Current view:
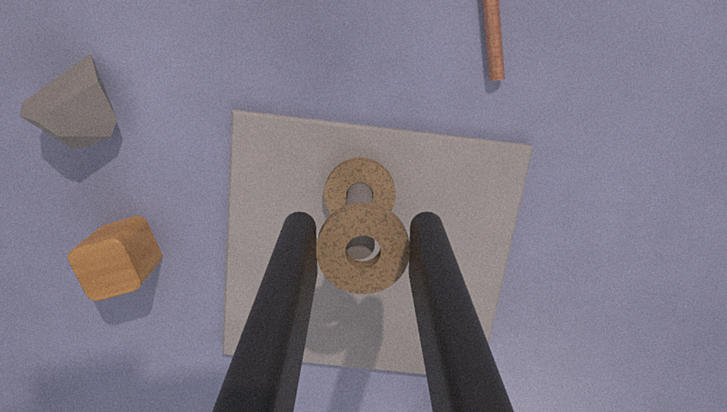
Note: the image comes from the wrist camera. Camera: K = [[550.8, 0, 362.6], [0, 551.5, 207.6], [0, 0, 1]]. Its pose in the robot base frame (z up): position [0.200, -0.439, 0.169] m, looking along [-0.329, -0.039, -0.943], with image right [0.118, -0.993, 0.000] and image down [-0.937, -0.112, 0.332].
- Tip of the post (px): (359, 244)
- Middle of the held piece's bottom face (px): (363, 245)
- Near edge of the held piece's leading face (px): (363, 201)
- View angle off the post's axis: 23°
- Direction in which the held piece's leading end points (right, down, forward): [0.00, -0.33, 0.94]
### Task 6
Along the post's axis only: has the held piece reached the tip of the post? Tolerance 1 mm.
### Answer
Yes
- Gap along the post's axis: 0.1 mm
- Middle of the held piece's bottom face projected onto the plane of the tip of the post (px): (363, 244)
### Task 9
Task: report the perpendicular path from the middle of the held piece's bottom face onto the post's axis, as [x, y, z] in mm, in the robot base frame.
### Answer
[-0.1, 1.0, 0.0]
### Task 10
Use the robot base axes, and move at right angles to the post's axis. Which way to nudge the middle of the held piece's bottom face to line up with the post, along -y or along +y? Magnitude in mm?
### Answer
1.0 mm +y
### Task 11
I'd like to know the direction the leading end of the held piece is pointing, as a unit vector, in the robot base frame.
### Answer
[0.00, 0.00, -1.00]
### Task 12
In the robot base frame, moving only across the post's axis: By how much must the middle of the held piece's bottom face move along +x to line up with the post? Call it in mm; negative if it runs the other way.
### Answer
-0.1
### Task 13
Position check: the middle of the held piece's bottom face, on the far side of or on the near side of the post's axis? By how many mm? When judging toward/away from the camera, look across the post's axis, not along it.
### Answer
0.0 mm
